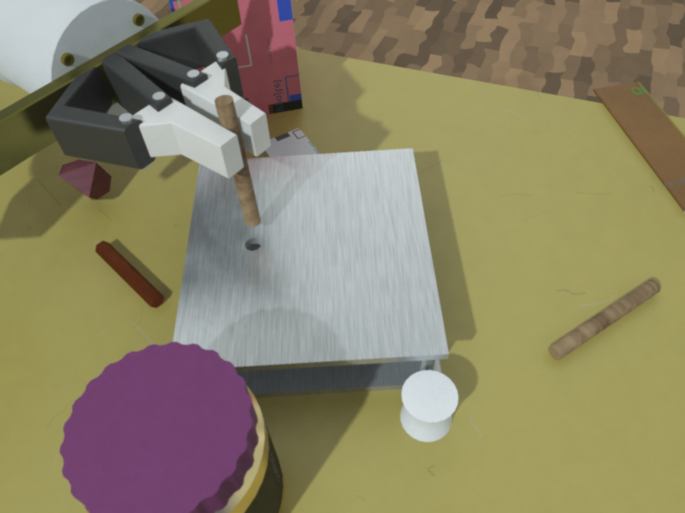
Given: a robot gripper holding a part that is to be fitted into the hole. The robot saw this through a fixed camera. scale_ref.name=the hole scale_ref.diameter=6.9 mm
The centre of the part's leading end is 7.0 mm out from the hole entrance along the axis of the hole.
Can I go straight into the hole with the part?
No. Swing the part's top 4° to the near side, pivoting on its tip. Shift the part 2.3 mm left and 6.1 mm to the near side. Then slide it straight in.
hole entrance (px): (253,244)
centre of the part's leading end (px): (253,221)
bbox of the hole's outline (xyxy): [244, 238, 261, 250]
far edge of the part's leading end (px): (251,216)
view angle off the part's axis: 47°
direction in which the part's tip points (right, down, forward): [0.06, 0.67, 0.74]
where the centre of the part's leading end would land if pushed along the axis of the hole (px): (255,232)
